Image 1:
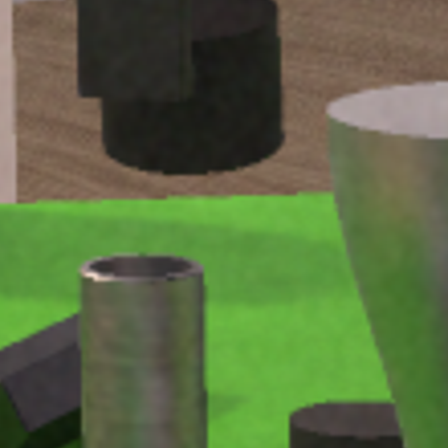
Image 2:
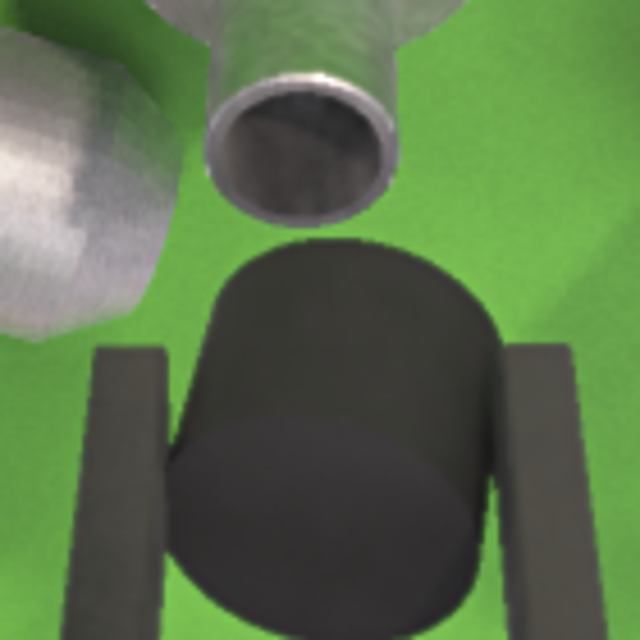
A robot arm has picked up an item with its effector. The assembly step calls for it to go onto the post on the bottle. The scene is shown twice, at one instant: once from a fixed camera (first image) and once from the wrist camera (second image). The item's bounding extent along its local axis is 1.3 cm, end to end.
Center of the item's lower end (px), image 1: (193, 144)
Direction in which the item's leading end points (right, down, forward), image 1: [0.08, 0.96, 0.26]

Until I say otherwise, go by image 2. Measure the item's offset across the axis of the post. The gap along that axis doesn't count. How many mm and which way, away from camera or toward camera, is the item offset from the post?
4 mm away from the camera.

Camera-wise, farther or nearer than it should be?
Farther
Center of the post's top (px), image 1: (141, 266)
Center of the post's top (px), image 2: (301, 155)
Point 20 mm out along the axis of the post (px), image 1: (136, 59)
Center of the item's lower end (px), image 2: (357, 347)
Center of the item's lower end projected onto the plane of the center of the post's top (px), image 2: (355, 212)
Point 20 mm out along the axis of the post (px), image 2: (298, 403)

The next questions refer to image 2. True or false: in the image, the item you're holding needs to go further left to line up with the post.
True

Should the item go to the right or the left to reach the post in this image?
The left

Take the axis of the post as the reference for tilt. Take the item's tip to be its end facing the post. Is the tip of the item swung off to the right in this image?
Yes.
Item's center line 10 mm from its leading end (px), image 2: (327, 485)
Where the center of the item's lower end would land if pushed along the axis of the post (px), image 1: (195, 261)

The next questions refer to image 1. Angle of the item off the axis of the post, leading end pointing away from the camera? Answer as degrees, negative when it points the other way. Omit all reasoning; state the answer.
+10

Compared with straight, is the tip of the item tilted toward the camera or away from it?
The tip is tilted 10° away from the camera.
